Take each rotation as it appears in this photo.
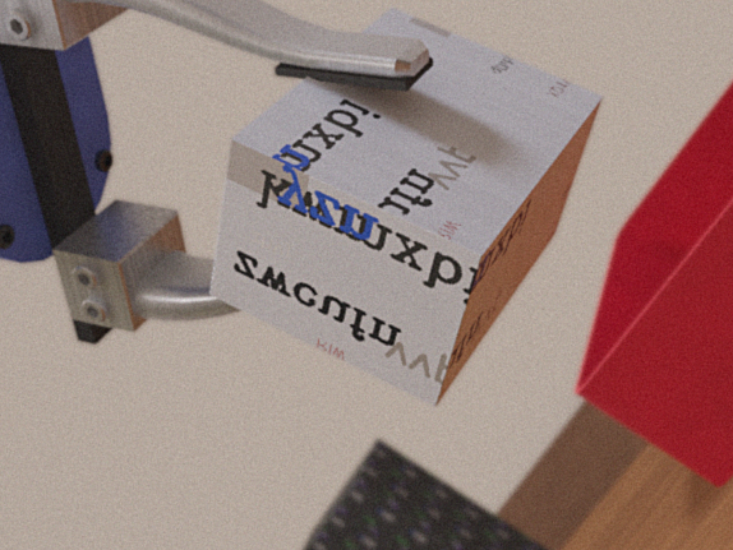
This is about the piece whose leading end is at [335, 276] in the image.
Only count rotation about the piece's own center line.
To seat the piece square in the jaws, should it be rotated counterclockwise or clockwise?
counterclockwise
